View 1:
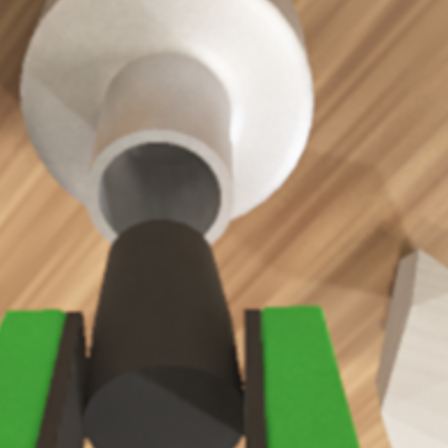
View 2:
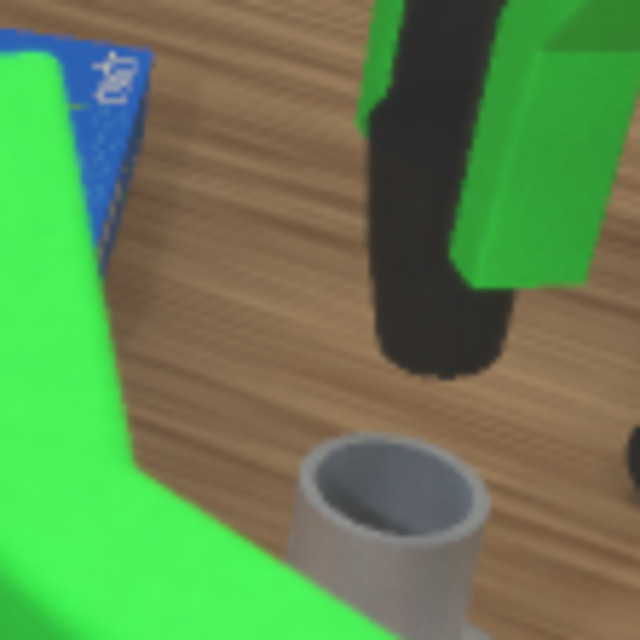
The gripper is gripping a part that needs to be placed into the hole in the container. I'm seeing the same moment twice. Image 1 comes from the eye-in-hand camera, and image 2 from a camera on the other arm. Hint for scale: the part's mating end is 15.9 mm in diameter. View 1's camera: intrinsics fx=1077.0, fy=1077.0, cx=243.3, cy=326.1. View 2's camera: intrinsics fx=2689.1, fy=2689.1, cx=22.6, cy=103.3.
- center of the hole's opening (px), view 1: (160, 198)
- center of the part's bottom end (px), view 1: (160, 261)
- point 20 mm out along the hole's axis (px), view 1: (153, 279)
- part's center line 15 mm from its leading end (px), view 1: (163, 350)
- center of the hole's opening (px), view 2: (394, 487)
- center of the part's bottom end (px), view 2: (440, 340)
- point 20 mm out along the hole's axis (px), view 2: (423, 325)
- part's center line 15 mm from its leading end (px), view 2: (447, 218)
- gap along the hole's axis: 19 mm
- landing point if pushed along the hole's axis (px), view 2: (411, 491)
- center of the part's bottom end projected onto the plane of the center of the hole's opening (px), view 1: (166, 187)
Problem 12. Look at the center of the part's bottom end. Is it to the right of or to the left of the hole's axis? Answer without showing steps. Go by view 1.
right
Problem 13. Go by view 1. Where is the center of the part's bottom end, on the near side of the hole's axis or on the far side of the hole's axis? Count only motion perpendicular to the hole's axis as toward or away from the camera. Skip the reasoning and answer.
near side
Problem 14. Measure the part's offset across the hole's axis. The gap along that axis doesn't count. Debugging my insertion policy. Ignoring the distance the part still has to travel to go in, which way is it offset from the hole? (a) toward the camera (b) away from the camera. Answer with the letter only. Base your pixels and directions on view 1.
a
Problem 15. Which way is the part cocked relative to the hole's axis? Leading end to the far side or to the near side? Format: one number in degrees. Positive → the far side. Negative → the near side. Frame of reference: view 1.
-7
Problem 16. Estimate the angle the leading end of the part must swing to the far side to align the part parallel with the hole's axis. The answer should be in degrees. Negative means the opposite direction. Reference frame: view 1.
7
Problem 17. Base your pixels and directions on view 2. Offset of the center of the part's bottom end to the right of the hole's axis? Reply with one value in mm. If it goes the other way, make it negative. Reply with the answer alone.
2
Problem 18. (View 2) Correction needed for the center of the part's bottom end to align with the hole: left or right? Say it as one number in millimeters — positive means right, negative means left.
-2
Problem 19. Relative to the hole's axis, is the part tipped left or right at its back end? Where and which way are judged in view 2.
left
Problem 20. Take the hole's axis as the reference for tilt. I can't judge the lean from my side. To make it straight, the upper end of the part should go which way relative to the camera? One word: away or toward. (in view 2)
away
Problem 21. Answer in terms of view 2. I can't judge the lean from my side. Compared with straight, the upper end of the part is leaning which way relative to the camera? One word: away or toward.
toward
